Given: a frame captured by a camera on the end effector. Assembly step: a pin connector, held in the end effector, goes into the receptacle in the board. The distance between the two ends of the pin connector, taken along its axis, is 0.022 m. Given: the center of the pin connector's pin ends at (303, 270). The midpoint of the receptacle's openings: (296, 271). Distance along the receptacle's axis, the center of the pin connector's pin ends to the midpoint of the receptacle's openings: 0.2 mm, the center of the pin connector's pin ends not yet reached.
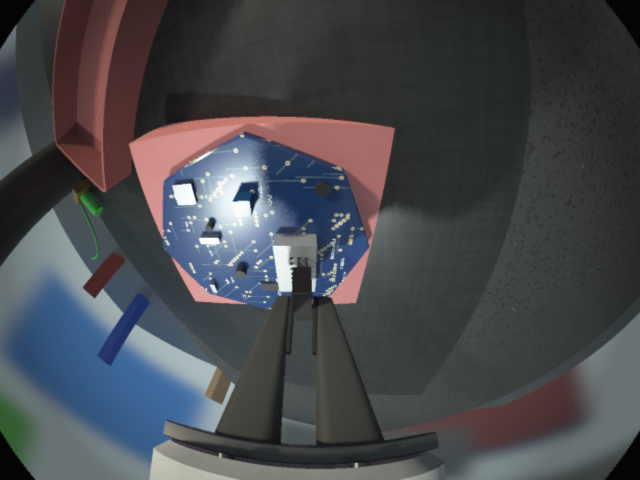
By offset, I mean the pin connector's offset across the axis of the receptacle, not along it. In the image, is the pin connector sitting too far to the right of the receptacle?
Yes
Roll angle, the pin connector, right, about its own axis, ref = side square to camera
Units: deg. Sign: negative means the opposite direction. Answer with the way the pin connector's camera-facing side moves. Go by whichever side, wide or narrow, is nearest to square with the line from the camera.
-3
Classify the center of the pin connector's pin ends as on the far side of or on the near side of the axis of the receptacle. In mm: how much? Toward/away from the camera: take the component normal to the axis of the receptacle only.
Near side, 0.7 mm
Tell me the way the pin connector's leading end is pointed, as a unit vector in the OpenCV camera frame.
[-0.06, -0.65, 0.76]
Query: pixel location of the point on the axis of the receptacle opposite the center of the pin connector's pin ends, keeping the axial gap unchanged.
(296, 271)
